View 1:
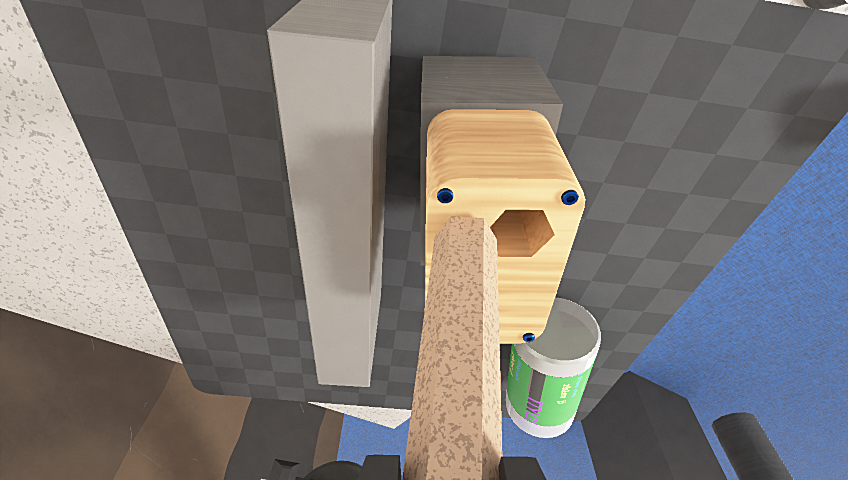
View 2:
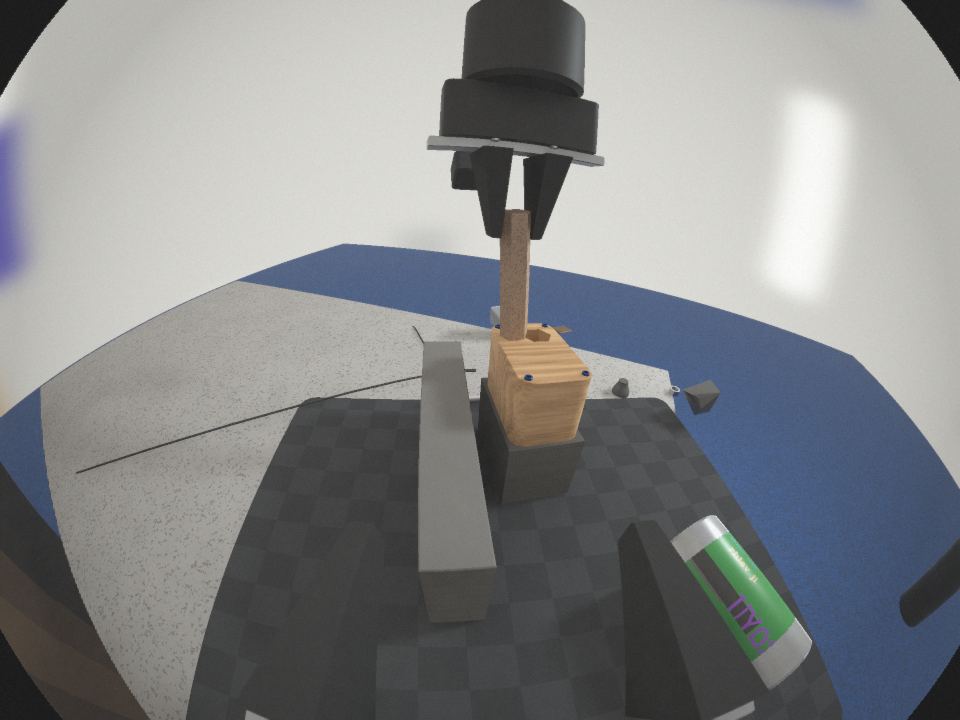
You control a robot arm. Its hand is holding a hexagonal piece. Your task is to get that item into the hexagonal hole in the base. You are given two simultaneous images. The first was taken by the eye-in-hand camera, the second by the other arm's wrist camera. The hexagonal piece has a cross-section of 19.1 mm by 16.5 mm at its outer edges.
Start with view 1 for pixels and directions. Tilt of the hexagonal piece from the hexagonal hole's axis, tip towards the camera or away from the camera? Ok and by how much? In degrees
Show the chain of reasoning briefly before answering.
If it were straight, the hexagonal piece would be seen about 41° from end-on
It's seen about 43° from end-on
Its back end leans 43 - 41 = 2° away from the camera, so its tip points towards the camera
So: 2° towards

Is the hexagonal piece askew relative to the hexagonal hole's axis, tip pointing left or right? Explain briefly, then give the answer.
Tip at (465,235)
50 mm back along its center line: (457,390)
If it were straight, that would be at (480,385)
The difference has a component of 24.5 px left
At about 4.54 px/mm, that's 24.5 / 4.54 = 5.4 mm
Its back end leans asin(5.4 / 50) = 6° that way, so its tip points right
So: Right

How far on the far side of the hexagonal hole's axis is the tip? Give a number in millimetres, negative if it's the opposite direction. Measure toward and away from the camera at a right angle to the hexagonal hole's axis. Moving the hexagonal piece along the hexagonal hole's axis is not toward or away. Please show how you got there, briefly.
View 1: tip at (465,235), hexagonal hole at (519,234)
View 2: tip at (513,334), hexagonal hole at (536,335)
Let g be the gap along the axis, d the offset away from view 1's camera, and s the offset to the right in view 1
s ≈ -16.2 mm
In view 1 it looks -3.5 mm out along the axis: 0.67 g + 0.74 d + 0.07 s = -3.5
In view 2 it looks -1.9 mm out along the axis: 0.91 g - 0.33 d + 0.25 s = -1.9
Solving: g = 0.9 mm, d = -4.0 mm
So: -4.0
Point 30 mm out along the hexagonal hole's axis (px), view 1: (538,310)
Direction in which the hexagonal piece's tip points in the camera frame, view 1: [0.11, -0.69, 0.71]
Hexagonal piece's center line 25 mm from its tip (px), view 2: (514,300)
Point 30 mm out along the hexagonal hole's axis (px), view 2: (542,294)
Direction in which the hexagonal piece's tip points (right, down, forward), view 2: [0.02, 0.82, 0.57]
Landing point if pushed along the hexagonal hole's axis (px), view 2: (513,336)
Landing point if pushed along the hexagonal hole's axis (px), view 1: (465,233)
